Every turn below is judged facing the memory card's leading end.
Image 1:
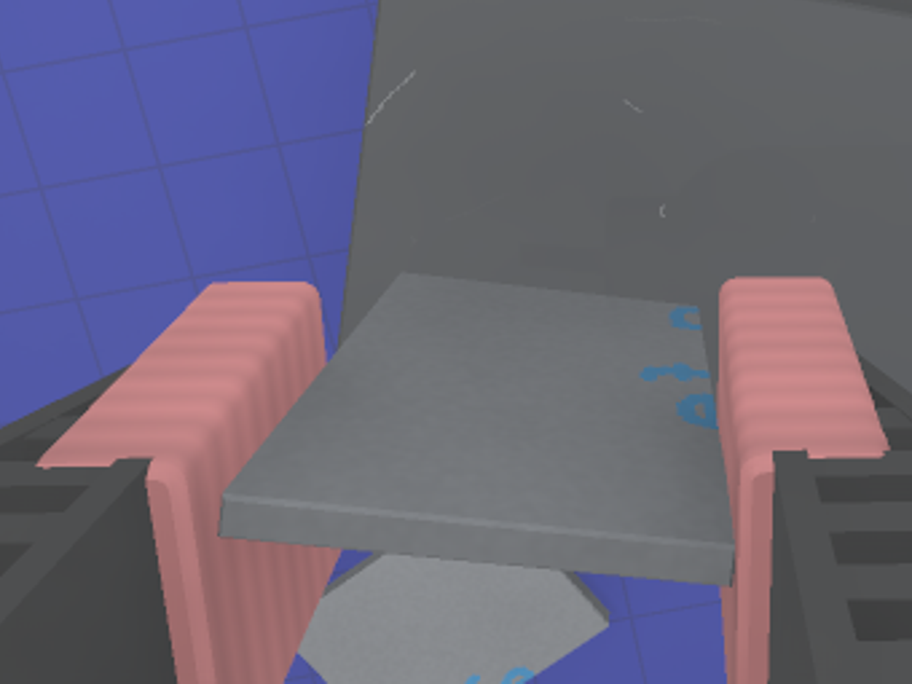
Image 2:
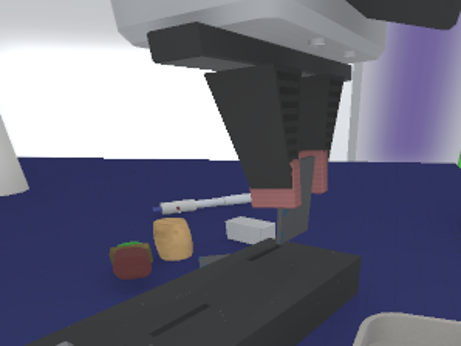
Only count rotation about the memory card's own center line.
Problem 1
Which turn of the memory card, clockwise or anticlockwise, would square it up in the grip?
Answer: clockwise
